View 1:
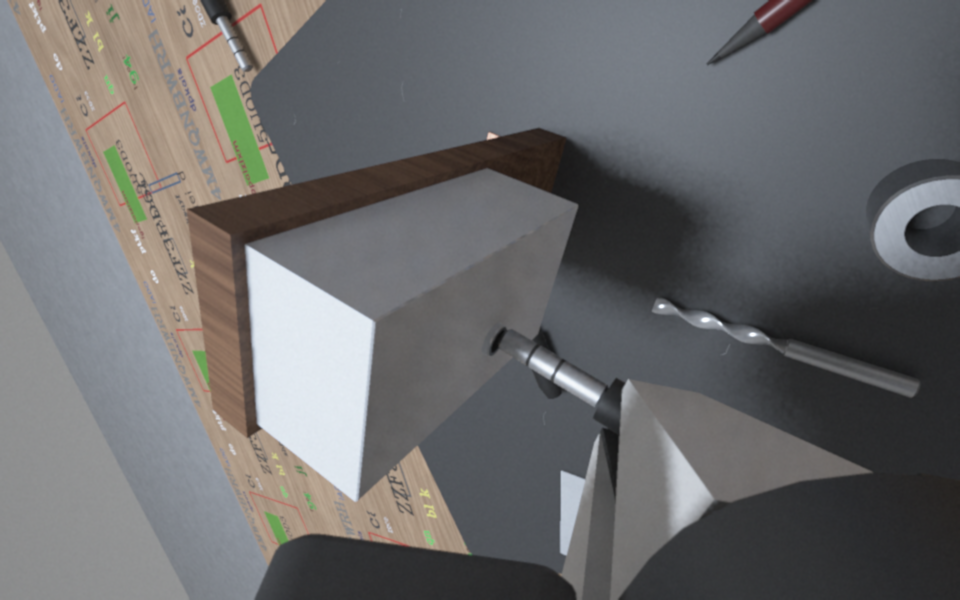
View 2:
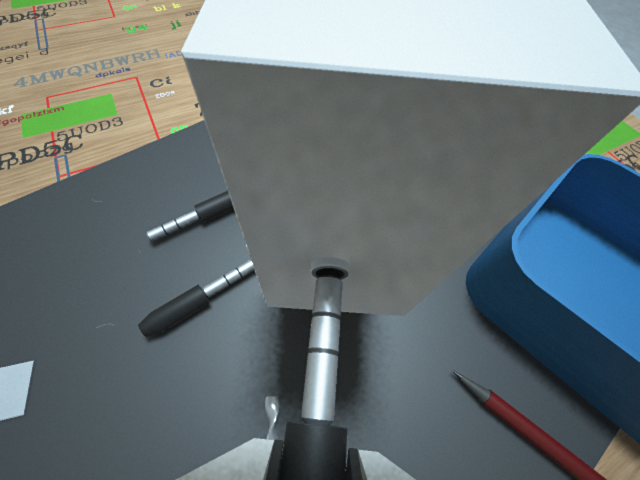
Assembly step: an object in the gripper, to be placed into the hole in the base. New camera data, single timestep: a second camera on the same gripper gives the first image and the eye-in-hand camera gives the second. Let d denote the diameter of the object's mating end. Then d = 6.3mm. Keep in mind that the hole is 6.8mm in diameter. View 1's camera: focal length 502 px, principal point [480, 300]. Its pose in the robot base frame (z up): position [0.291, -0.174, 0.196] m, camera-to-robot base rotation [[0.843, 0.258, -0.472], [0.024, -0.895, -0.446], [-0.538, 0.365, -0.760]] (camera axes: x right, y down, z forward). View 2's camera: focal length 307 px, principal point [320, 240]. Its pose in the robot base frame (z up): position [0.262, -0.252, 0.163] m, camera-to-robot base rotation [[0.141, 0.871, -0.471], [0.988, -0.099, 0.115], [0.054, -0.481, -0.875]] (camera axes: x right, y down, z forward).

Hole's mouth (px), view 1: [497, 341]
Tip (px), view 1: [503, 337]
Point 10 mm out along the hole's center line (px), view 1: [530, 359]
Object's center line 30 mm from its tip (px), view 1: [604, 398]
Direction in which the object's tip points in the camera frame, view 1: [-0.81, -0.47, 0.36]
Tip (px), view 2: [329, 278]
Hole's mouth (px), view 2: [329, 273]
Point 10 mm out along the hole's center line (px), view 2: [328, 316]
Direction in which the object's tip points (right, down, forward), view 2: [0.10, -0.86, 0.49]
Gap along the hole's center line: 0.2 mm
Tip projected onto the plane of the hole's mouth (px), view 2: [329, 277]
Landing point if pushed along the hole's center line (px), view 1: [502, 337]

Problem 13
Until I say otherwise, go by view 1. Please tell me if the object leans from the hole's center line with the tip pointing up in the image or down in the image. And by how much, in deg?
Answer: Up, 2°

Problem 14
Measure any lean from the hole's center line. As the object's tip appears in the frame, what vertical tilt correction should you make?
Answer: Tip tilted down

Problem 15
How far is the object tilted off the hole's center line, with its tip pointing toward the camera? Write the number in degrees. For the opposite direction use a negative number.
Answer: 1

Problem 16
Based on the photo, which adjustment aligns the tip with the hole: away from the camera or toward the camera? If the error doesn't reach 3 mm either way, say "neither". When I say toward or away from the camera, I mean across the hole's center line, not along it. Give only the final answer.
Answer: neither

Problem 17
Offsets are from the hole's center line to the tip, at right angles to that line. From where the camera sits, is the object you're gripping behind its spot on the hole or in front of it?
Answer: Behind

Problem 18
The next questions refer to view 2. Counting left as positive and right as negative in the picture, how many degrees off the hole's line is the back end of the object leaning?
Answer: 2°
